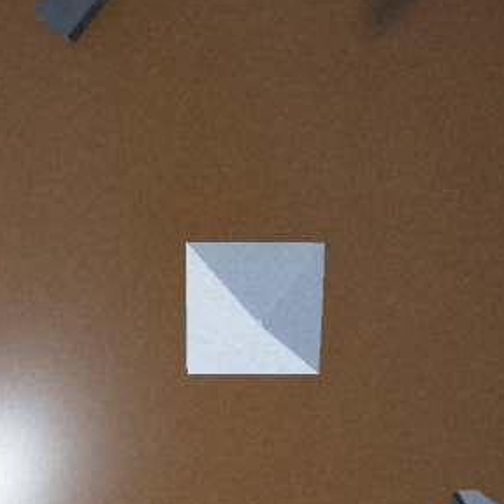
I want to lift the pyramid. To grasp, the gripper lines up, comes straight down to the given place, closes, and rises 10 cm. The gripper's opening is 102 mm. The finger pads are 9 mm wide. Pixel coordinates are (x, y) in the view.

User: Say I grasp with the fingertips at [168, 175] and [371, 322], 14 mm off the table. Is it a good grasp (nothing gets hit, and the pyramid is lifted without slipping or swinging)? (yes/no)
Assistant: no
